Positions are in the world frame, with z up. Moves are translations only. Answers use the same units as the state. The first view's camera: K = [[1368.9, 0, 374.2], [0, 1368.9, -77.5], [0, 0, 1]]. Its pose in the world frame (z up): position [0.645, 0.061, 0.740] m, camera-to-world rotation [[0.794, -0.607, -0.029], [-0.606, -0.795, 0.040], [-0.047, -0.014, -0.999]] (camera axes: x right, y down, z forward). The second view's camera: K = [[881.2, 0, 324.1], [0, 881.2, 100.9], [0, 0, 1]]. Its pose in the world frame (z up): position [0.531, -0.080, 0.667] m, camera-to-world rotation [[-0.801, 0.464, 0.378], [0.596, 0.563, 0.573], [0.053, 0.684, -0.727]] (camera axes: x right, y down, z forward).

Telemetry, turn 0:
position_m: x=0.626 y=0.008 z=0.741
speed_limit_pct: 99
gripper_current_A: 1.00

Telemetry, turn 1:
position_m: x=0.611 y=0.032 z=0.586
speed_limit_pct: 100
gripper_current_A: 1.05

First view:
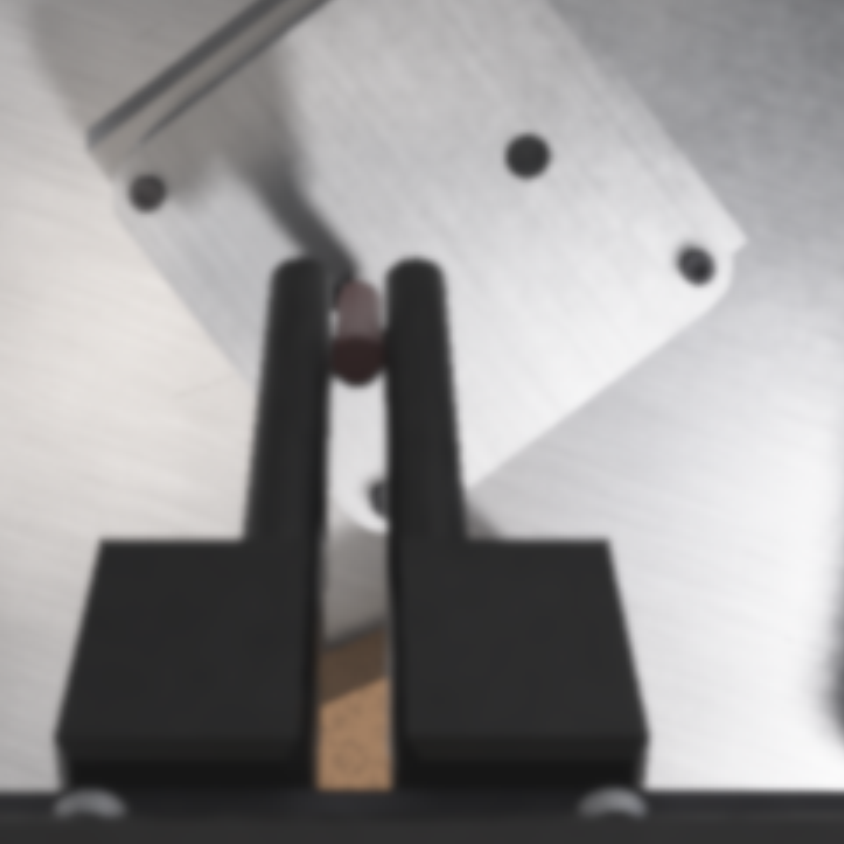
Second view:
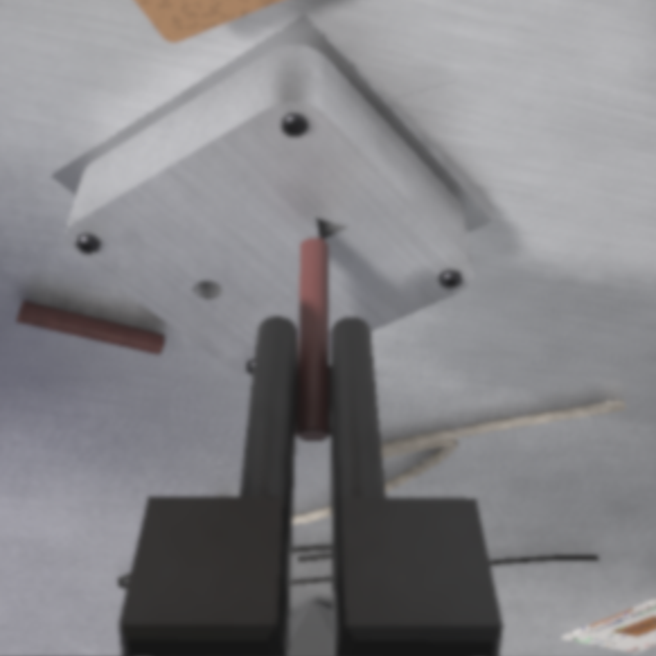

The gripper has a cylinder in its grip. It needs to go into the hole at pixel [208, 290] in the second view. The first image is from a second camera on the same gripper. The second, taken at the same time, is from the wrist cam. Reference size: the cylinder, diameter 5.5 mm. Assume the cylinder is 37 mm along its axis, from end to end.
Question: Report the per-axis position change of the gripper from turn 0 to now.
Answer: x=-0.015 y=0.024 z=-0.155

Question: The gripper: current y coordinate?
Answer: 0.032

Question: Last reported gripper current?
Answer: 1.05 A

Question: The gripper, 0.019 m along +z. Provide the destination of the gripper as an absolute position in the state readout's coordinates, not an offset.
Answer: x=0.611 y=0.032 z=0.605
